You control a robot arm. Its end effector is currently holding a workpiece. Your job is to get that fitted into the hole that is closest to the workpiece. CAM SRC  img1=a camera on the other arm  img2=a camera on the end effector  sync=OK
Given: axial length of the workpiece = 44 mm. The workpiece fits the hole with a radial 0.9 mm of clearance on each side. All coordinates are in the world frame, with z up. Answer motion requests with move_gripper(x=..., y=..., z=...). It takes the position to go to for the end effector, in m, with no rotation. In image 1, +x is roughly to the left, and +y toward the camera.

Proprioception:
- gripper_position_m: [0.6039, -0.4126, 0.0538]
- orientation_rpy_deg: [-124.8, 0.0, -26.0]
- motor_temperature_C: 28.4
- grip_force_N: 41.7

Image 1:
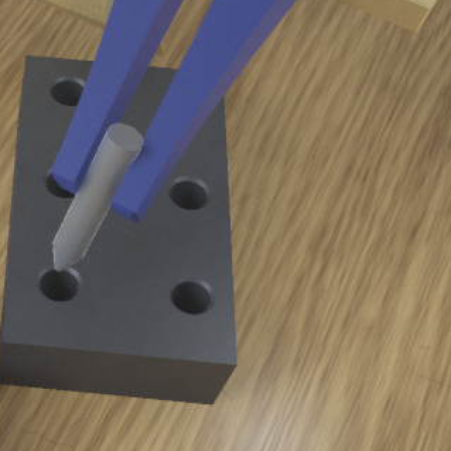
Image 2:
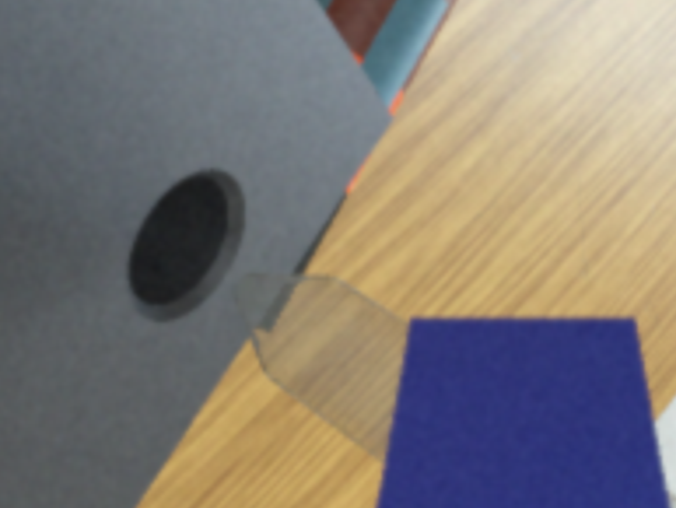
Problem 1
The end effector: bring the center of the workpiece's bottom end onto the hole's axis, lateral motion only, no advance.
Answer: move_gripper(x=0.6028, y=-0.4121, z=0.0538)
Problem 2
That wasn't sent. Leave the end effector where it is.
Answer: move_gripper(x=0.6039, y=-0.4126, z=0.0538)
